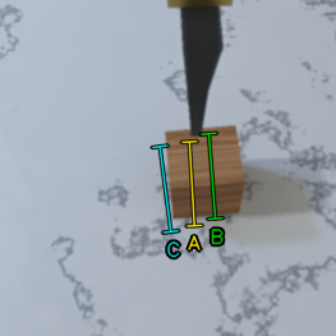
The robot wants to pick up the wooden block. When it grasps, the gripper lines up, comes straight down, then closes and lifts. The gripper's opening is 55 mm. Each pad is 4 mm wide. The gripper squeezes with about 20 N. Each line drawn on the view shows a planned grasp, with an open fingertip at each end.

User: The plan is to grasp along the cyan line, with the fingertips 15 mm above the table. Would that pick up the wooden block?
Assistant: No
